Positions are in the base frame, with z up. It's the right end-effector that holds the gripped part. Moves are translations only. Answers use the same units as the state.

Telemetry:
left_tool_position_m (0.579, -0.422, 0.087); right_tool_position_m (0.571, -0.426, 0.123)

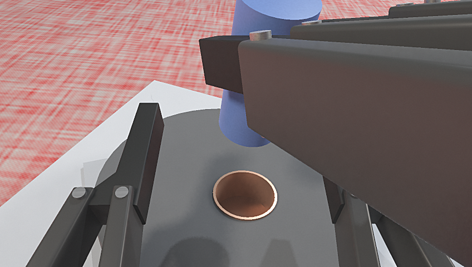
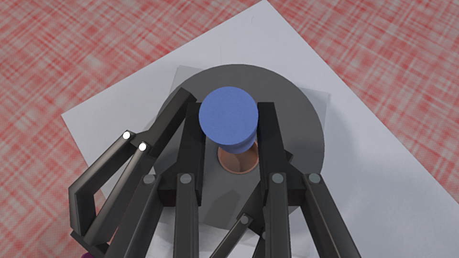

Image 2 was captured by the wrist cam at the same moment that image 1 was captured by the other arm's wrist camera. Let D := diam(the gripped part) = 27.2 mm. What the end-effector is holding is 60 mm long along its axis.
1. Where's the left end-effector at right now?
(0.579, -0.422, 0.087)
